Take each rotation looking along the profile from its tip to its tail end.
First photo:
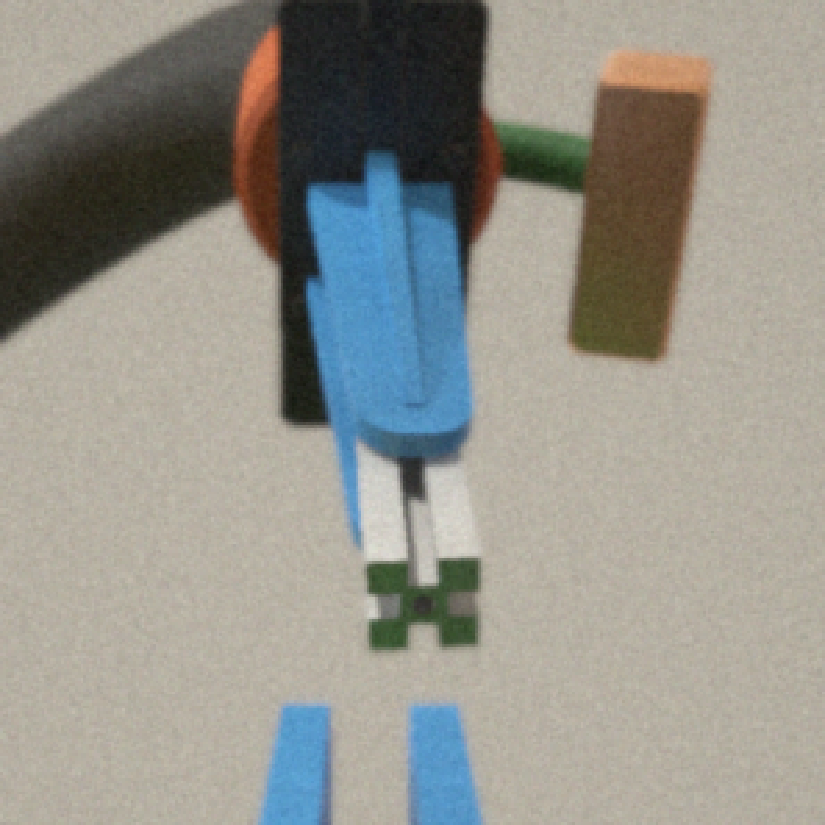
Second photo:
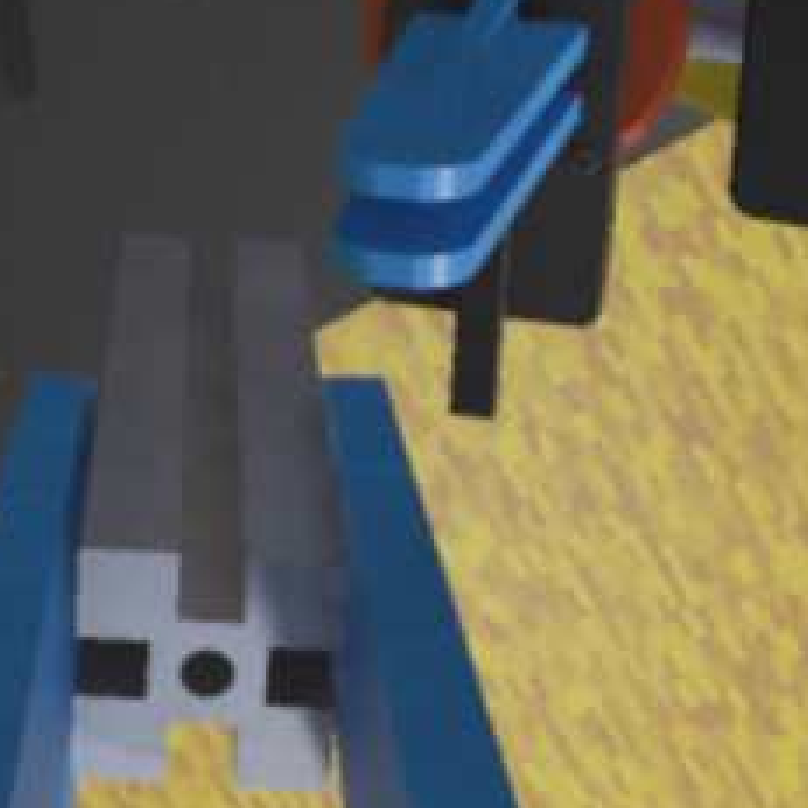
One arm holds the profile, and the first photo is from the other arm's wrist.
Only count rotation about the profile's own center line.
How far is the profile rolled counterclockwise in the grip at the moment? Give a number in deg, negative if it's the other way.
4
